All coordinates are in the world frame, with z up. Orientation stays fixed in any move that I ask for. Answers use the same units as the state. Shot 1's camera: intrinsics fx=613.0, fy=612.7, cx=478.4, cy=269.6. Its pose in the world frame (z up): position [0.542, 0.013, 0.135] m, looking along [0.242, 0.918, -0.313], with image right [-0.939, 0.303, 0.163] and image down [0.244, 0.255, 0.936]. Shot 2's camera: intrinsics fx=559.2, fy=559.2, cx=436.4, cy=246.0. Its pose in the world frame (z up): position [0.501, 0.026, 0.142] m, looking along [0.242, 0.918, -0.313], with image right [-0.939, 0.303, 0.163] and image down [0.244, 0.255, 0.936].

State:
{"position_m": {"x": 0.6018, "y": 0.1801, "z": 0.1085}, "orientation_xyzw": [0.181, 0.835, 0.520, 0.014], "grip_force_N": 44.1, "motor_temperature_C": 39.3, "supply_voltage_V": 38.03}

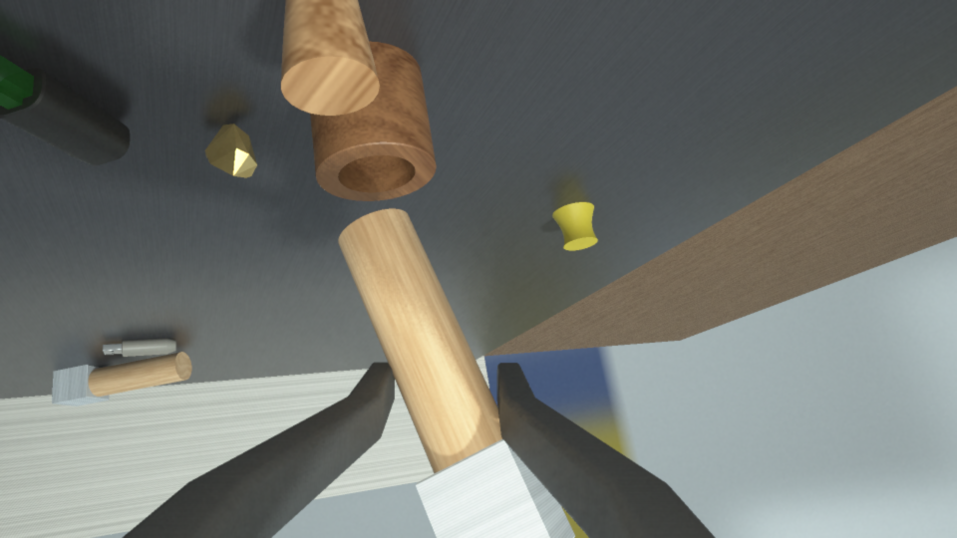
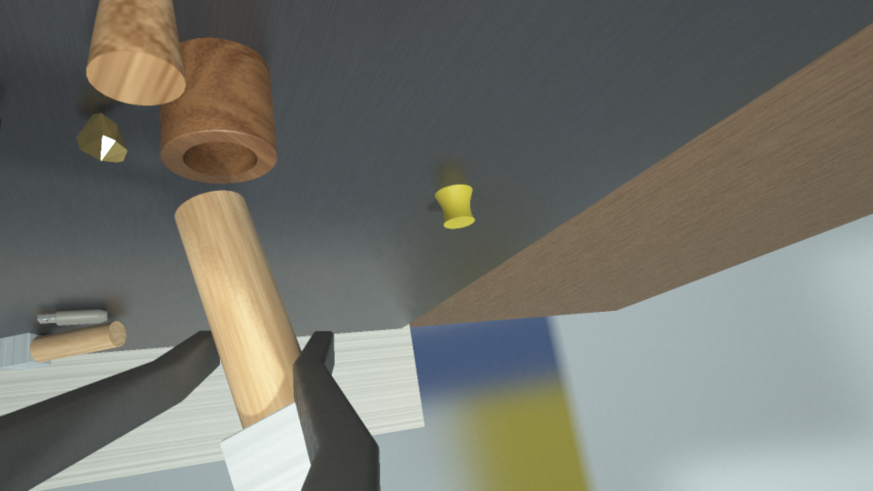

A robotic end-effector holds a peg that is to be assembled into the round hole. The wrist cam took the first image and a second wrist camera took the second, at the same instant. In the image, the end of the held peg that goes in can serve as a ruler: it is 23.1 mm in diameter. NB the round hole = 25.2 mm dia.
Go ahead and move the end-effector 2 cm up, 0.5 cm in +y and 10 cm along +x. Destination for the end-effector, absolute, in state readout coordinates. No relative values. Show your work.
Now at {"x": 0.6018, "y": 0.1801, "z": 0.1085}
Move by {"x": 0.1000, "y": 0.0050, "z": 0.0200}
x: 0.6018 + 0.1000 = 0.7018
y: 0.1801 + 0.0050 = 0.1851
z: 0.1085 + 0.0200 = 0.1285
Answer: {"x": 0.7018, "y": 0.1851, "z": 0.1285}
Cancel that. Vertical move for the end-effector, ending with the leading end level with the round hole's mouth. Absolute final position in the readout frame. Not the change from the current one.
{"x": 0.6018, "y": 0.1801, "z": 0.0870}
